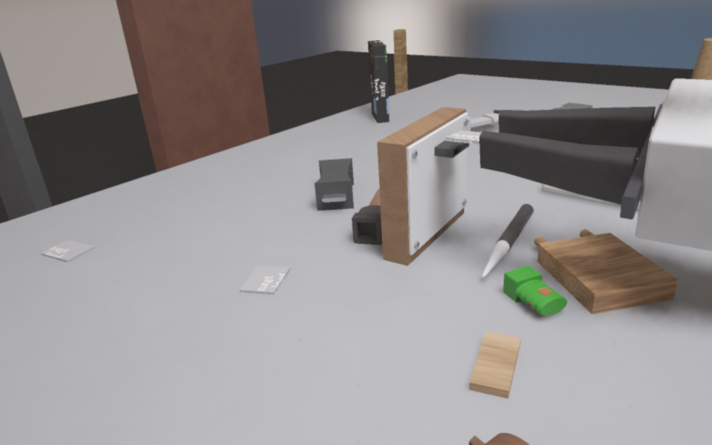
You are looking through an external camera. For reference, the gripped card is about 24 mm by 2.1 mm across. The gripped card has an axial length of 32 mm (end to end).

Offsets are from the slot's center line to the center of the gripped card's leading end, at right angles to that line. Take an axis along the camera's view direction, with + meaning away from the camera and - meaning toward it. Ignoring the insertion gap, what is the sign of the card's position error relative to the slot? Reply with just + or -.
-

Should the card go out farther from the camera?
Yes

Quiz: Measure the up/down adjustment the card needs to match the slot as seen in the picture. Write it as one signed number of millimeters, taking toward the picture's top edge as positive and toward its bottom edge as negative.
-7.6 mm

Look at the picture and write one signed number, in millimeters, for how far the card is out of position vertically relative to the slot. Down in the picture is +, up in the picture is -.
-7.6 mm

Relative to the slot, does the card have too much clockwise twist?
Yes.

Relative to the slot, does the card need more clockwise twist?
No.

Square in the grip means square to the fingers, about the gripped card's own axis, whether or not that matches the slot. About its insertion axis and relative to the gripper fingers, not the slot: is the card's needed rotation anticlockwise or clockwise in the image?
anticlockwise

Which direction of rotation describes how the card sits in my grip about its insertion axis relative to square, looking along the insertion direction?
Clockwise

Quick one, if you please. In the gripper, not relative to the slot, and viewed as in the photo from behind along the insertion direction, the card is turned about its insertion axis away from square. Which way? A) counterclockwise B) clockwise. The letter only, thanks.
B
